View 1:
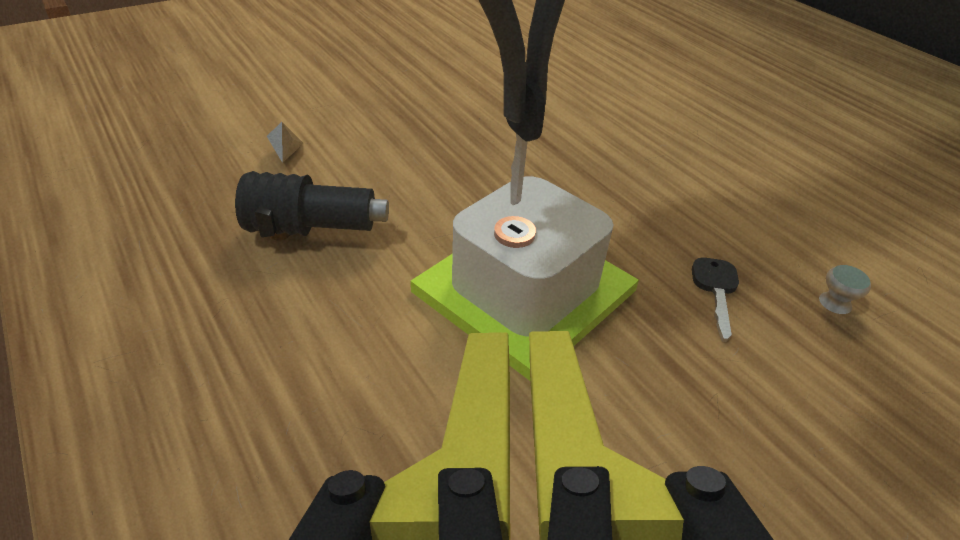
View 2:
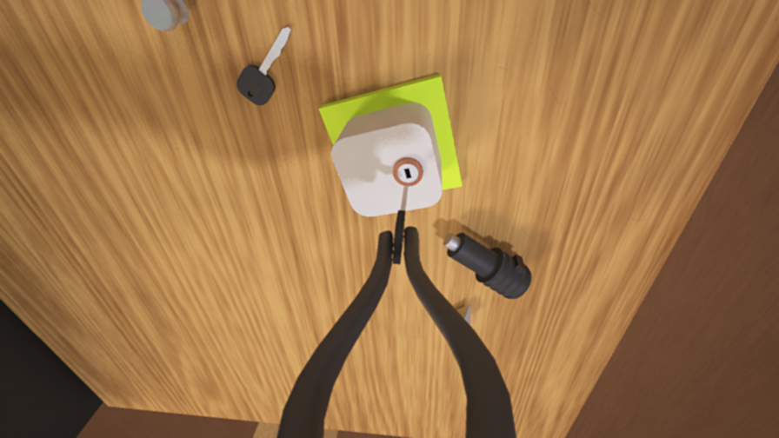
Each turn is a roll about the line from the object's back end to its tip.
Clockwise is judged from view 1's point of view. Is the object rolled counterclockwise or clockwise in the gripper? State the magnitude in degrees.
clockwise, 18 degrees
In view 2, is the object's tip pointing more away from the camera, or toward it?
away
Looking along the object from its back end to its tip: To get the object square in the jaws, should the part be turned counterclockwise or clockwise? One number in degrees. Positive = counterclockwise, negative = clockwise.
+18
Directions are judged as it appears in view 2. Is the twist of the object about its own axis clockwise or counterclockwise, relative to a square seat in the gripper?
clockwise
